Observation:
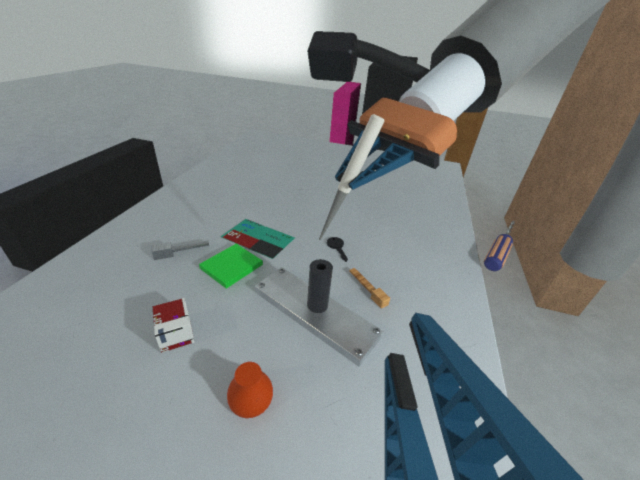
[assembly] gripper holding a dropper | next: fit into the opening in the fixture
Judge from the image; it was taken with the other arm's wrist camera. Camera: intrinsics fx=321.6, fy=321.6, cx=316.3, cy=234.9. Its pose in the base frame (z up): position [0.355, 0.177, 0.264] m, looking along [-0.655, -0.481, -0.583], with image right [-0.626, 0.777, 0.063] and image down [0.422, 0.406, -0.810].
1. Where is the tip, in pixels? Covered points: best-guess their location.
(319, 239)
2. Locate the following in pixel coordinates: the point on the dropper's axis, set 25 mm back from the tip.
(330, 216)
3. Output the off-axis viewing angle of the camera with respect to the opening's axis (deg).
49
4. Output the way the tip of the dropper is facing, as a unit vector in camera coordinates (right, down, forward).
[-0.38, 0.81, 0.45]
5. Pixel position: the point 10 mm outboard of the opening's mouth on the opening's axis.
(322, 258)
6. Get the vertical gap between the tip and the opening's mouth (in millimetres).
31.1
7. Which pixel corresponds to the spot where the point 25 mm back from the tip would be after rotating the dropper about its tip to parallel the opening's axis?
(321, 216)
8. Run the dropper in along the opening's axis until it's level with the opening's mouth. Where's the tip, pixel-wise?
(317, 266)
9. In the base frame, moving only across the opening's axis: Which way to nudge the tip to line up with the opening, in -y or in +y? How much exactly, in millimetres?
3.3 mm +y
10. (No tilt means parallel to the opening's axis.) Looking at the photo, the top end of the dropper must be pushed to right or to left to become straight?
left
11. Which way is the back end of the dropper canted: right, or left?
It's canted right.
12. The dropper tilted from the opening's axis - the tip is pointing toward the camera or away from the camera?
toward
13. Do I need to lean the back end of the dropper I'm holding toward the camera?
Yes.
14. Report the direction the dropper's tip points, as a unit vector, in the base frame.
[0.28, -0.18, -0.94]
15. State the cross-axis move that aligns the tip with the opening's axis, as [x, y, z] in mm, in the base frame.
[-1.6, 3.3, 0.0]
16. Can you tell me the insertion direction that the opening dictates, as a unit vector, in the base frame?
[0.00, 0.00, -1.00]
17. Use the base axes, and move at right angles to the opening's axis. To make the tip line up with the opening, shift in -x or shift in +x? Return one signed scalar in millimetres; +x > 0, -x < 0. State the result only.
-1.6
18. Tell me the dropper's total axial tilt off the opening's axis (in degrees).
20
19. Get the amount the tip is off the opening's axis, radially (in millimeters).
3.7
